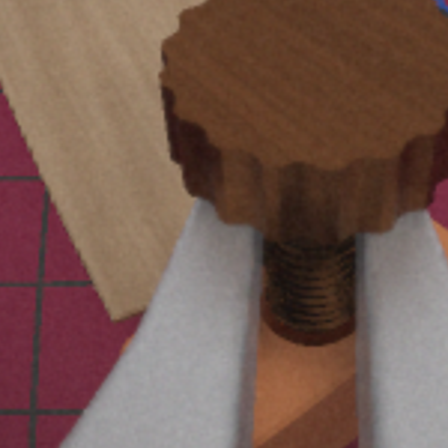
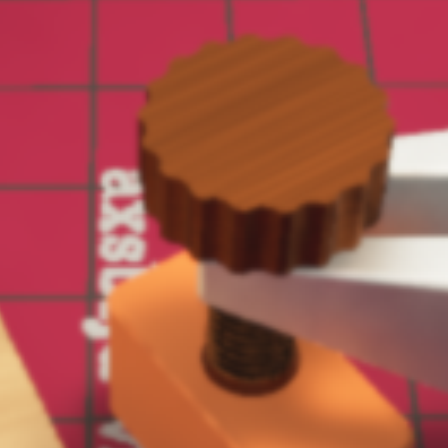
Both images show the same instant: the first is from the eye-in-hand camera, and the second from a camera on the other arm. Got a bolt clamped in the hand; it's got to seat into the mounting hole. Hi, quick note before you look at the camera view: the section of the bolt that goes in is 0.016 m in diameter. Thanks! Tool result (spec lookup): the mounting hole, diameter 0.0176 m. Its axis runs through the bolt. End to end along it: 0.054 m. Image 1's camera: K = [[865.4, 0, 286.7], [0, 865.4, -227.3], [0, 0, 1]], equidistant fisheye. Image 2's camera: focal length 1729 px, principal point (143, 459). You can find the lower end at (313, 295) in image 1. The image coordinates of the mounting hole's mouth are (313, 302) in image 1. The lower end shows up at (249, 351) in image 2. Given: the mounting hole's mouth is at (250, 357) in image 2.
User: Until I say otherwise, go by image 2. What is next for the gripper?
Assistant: It's lined up and straight, so slide it straight in.
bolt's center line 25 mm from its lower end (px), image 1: (314, 203)
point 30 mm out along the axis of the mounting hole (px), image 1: (315, 190)
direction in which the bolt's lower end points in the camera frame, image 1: [0.01, 0.93, 0.38]
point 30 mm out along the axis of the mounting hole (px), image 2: (259, 238)
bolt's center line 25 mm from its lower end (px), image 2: (256, 253)
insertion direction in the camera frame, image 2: [0.00, 0.59, 0.80]
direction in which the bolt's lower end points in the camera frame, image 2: [0.00, 0.59, 0.81]
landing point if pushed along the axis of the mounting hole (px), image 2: (249, 357)
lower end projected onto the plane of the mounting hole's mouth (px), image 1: (313, 301)
